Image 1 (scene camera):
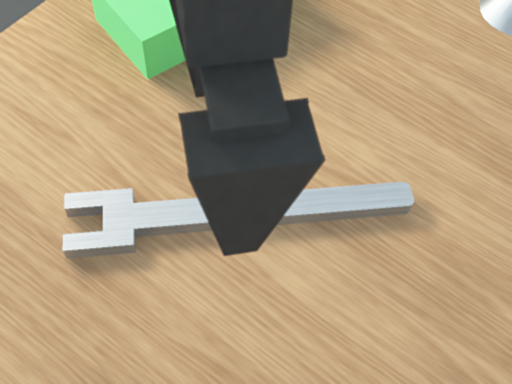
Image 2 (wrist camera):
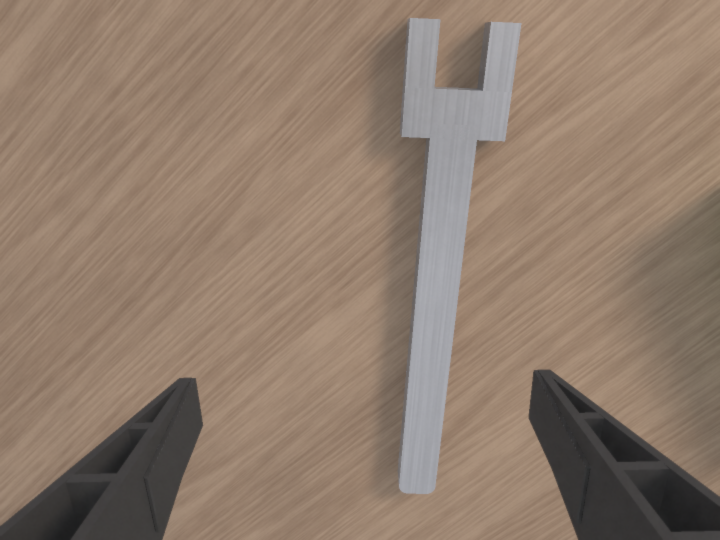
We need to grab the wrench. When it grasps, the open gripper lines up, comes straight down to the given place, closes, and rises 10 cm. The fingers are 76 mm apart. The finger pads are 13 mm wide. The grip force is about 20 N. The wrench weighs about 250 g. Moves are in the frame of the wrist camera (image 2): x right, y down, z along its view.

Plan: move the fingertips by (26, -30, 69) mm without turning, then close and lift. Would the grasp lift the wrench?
No.

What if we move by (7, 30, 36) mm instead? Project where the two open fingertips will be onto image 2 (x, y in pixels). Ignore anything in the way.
(258, 473) and (516, 468)

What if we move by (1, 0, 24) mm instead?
(228, 381) and (507, 375)

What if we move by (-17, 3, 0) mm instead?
(125, 413) and (455, 405)

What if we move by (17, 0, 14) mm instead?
(280, 386) and (578, 379)
